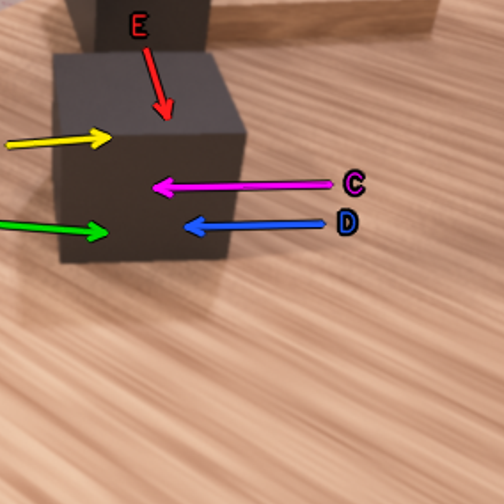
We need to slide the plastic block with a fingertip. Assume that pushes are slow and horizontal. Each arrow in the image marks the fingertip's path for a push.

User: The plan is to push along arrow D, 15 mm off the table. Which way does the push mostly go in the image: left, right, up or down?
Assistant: left

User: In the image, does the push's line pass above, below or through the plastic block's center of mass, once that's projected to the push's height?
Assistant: Below it

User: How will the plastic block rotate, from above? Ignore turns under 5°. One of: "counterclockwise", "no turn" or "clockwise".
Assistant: clockwise
